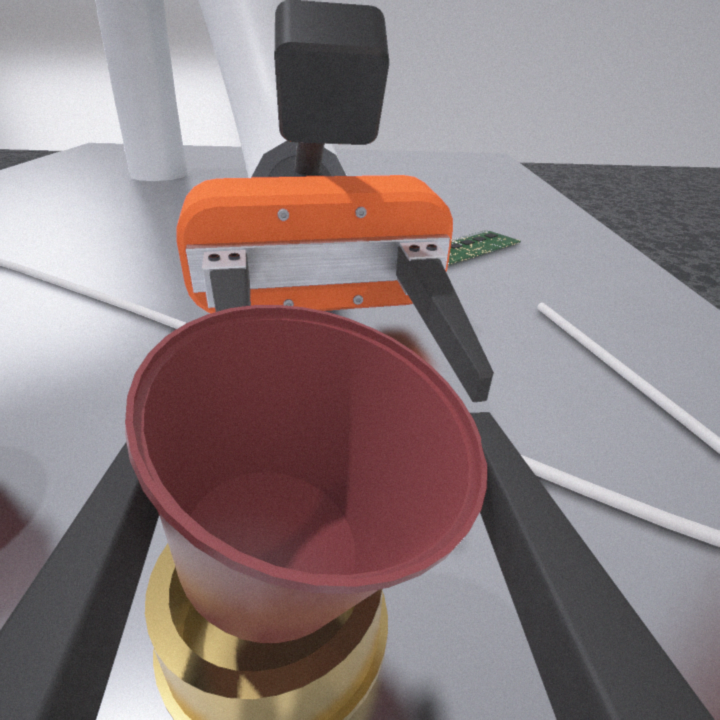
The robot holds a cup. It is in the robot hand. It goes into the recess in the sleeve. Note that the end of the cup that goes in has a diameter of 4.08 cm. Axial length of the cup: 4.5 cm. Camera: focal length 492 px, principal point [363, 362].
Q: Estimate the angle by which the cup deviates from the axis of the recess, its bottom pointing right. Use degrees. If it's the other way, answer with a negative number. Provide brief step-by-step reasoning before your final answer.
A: Bottom at [272, 545]
30 mm back along its center line: [302, 463]
If it were straight, that would be at [260, 445]
The difference has a component of 39.4 px right
At about 5.32 px/mm, that's 39.4 / 5.32 = 7.4 mm
Its tail end leans asin(7.4 / 30) = 14° that way, so its bottom points left
Final answer: -14

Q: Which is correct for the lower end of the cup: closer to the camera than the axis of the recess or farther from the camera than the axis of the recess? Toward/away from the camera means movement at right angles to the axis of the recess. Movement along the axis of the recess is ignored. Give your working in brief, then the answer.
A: Bottom at [272, 545], recess at [268, 571]
Gap along the axis ≈ 7.0 mm
Pushed straight in, it lands at [274, 565]
Its miss has a component of 4.5 px farther from the camera
Scale that way ≈ 3.74 px/mm
Offset = 4.5 / 3.74 = 1.2 mm
Final answer: farther

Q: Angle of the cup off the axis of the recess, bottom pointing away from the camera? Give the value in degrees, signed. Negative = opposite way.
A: +11

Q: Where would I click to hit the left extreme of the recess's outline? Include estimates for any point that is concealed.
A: [168, 592]

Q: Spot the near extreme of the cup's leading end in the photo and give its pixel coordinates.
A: [279, 642]

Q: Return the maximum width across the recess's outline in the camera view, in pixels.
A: 200 px

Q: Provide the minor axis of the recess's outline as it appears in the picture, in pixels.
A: 164 px

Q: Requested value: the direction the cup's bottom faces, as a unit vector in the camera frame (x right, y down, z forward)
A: [-0.31, 0.74, 0.59]

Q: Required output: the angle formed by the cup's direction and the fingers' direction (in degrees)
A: 82°

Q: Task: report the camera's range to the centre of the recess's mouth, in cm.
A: 12.5 cm
